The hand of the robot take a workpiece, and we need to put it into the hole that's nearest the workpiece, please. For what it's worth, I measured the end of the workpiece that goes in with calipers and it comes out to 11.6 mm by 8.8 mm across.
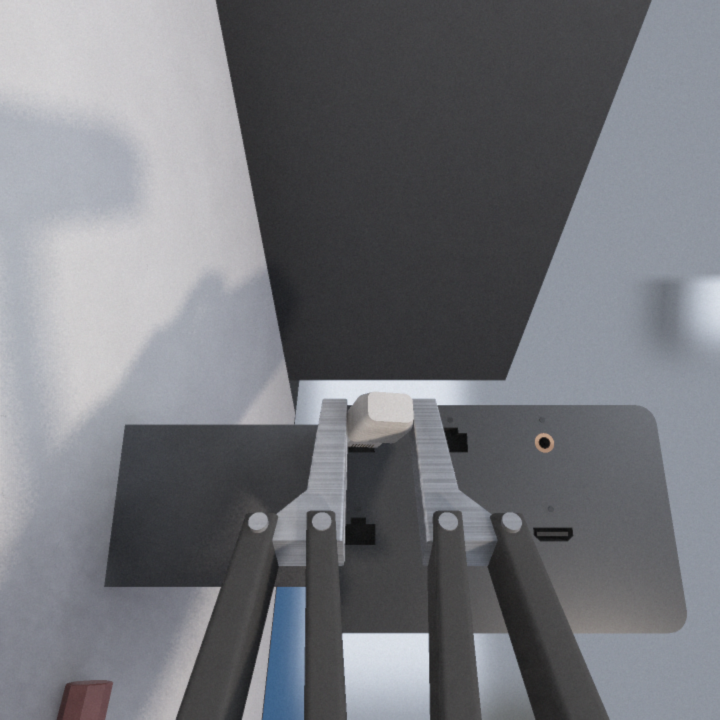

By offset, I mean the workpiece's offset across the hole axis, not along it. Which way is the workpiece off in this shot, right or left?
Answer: It's off to the right.
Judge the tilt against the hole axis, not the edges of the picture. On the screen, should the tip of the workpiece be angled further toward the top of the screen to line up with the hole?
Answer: Yes
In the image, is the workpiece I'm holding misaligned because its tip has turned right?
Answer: No
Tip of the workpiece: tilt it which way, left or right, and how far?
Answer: 15° to the right
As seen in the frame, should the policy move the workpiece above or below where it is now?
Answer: Below
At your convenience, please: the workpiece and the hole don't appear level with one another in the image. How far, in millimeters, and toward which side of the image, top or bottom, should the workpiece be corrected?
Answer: Toward the bottom, 0.8 mm
